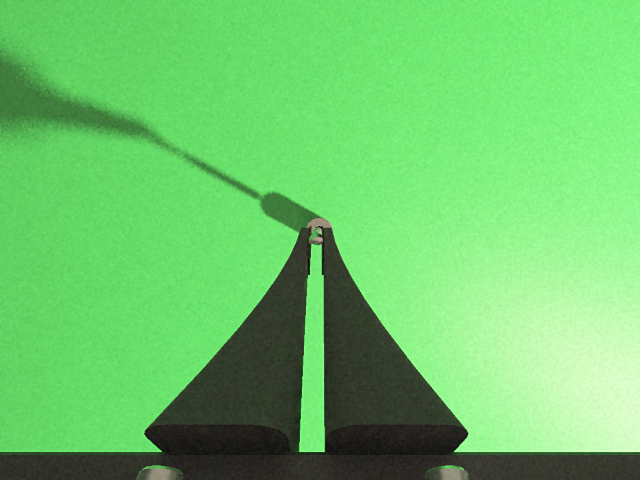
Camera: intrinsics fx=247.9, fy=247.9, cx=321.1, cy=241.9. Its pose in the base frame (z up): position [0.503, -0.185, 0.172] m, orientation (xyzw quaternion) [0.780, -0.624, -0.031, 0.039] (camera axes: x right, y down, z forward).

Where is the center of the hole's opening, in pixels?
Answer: [319, 231]
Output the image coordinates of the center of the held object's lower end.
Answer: [317, 231]
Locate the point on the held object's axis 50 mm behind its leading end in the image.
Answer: [316, 238]
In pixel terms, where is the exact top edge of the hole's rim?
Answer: [319, 226]
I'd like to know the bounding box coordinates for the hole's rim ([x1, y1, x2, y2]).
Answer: [313, 226, 324, 236]
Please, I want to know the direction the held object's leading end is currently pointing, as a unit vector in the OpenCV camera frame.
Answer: [0.00, -0.10, 1.00]
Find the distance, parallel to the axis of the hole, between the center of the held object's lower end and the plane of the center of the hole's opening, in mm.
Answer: Unclear from nearly end-on: probably 0 to 10 mm. A side view would help.
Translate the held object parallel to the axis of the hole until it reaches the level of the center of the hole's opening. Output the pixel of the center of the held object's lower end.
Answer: [317, 231]
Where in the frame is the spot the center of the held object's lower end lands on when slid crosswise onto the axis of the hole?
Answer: [318, 232]
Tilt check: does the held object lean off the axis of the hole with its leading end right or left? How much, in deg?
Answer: 0°
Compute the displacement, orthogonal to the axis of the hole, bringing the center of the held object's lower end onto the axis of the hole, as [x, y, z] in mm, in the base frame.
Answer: [-0.1, -0.8, 0.0]
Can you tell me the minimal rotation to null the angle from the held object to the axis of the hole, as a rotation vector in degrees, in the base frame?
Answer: [0, 0, 0]
